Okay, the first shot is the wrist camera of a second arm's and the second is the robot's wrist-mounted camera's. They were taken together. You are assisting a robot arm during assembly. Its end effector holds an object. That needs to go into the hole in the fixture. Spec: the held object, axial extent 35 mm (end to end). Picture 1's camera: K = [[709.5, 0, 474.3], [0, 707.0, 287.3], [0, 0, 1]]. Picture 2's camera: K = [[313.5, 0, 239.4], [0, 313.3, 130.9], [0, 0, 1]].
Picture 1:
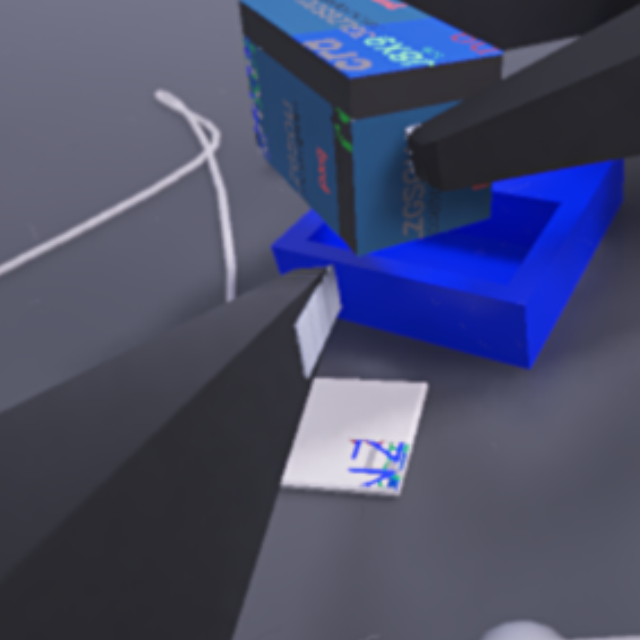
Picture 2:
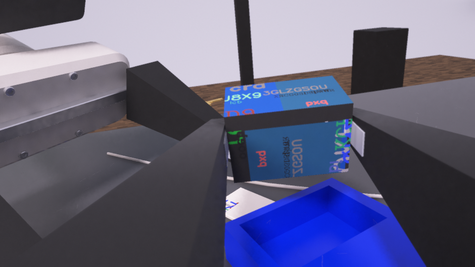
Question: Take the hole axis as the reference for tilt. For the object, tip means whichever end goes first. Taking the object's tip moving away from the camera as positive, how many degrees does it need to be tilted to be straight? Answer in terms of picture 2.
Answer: -10°
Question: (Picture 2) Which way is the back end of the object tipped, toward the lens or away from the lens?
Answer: Toward the lens
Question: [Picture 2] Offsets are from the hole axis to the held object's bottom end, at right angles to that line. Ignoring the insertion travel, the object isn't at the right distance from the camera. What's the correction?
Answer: Bring it closer to the camera.
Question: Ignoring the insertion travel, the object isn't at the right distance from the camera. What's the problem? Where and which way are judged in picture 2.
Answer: It's too far from the camera.
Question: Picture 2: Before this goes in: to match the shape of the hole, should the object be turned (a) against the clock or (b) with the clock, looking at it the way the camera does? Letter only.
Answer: a
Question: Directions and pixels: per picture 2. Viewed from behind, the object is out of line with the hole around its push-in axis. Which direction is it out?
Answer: Clockwise
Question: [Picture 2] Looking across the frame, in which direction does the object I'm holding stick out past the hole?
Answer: To the left.
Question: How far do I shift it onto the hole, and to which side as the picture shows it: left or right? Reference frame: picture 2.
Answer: 11.8 mm to the right
